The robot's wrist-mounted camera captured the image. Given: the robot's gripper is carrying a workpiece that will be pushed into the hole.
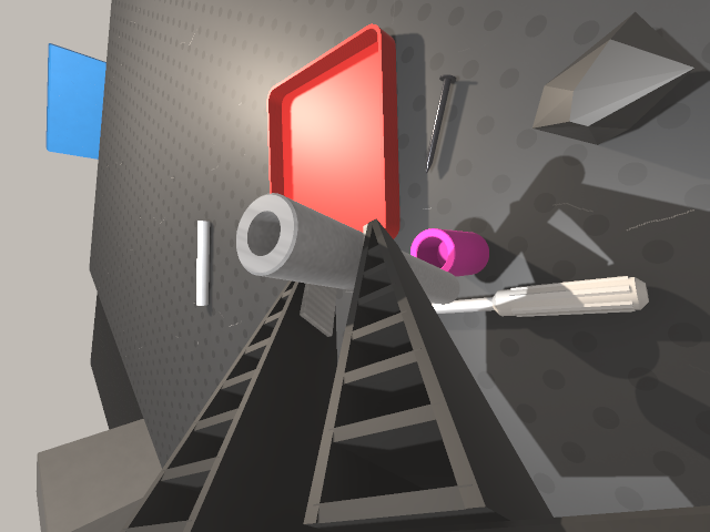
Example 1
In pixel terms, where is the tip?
[443, 288]

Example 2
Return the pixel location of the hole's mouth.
[431, 254]

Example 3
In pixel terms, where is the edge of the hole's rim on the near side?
[447, 252]

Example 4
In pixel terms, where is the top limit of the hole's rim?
[429, 236]

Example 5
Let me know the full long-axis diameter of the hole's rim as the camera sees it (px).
34

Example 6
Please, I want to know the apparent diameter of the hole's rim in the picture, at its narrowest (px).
30

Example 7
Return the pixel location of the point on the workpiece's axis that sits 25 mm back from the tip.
[425, 282]

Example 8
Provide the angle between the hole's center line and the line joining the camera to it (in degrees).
30

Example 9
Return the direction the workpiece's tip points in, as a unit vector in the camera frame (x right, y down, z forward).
[0.51, 0.14, 0.85]

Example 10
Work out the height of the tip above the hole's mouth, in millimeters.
2.2

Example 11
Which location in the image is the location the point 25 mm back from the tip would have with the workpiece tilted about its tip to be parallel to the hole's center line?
[414, 292]

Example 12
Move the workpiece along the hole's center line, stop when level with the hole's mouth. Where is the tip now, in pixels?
[445, 287]

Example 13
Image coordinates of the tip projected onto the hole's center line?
[429, 254]

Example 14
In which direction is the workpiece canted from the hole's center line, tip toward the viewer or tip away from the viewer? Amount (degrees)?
12 degrees away

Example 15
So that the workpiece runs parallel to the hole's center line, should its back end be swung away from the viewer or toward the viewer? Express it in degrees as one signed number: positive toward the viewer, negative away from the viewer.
-12

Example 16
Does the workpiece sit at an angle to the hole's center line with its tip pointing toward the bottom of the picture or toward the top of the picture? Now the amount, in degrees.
9 degrees down

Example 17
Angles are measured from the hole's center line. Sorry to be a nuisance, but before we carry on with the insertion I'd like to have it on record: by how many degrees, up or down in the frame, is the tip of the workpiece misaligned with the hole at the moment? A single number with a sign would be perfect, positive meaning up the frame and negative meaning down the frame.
-9°

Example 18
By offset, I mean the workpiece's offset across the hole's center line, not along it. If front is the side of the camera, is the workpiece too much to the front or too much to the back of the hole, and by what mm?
Too much to the front, 5.8 mm.

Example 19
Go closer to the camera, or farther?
Farther.
